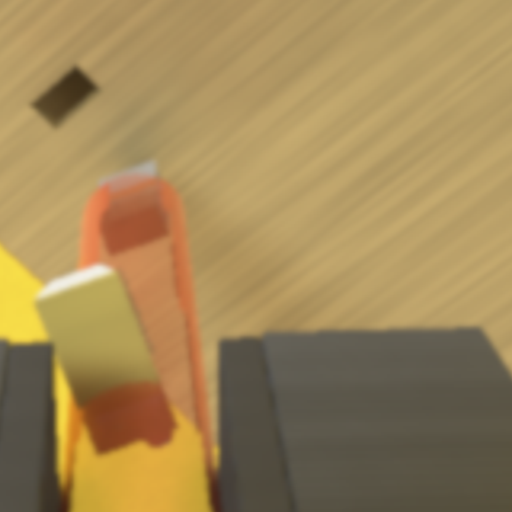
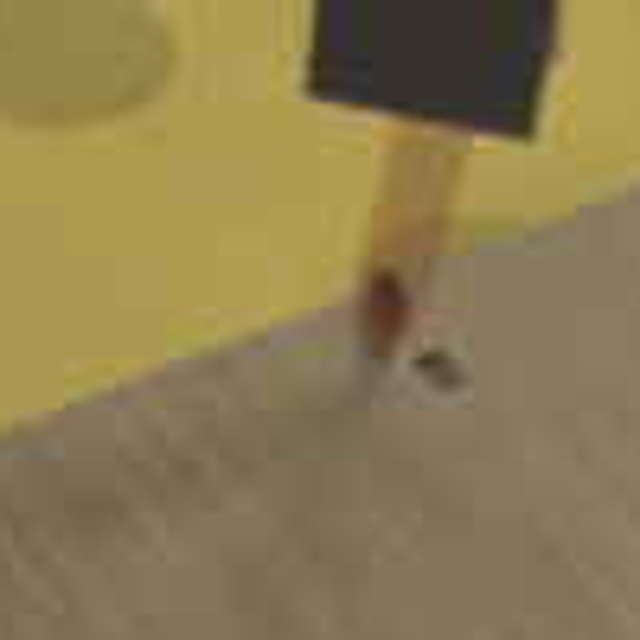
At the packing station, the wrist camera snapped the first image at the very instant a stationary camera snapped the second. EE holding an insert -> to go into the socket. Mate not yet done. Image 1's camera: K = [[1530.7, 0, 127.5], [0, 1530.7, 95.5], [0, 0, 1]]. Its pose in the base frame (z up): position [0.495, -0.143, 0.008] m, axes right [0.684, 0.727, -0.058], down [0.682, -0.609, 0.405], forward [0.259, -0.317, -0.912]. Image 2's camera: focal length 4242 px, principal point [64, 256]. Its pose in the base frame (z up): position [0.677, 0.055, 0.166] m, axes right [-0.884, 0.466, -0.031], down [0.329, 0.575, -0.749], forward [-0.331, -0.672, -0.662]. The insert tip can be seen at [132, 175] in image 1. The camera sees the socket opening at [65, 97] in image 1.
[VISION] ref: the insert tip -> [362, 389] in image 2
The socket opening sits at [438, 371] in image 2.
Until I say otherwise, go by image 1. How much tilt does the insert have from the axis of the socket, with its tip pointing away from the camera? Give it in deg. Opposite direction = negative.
11

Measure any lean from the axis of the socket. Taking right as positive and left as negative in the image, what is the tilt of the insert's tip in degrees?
-2°

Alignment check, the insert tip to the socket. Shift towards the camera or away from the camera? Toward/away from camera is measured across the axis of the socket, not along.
Towards

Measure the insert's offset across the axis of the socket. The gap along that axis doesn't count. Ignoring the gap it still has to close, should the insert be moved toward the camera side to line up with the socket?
Yes

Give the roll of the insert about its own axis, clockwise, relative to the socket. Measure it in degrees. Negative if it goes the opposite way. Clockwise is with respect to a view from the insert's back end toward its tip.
22

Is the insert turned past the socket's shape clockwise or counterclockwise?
clockwise
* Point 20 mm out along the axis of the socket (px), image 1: [36, 223]
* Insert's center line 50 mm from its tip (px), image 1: [139, 490]
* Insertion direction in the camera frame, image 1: [0.06, -0.40, 0.91]
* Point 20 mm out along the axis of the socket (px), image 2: [444, 205]
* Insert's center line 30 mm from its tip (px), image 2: [424, 162]
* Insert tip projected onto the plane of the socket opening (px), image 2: [362, 398]
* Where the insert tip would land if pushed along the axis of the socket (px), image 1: [133, 169]

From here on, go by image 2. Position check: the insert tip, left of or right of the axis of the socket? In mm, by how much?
Left, 6.8 mm

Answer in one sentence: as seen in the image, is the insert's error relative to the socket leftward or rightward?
Its error is leftward.
